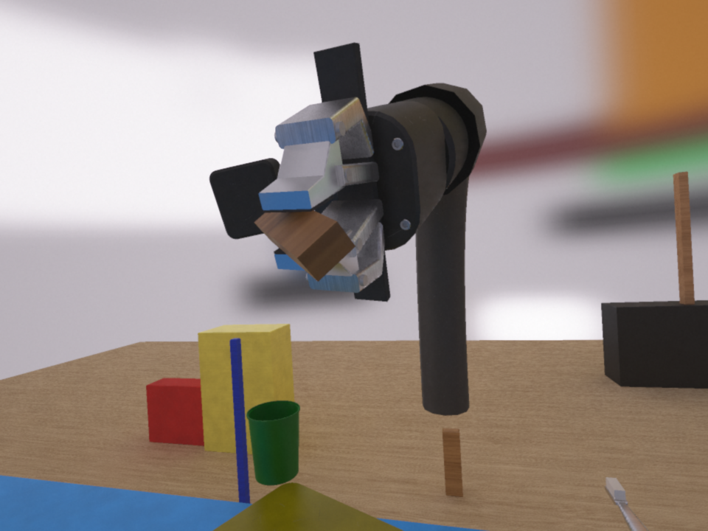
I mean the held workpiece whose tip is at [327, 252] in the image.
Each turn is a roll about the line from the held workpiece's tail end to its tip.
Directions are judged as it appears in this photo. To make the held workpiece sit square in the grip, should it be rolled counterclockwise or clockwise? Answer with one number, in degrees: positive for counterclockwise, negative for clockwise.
-27
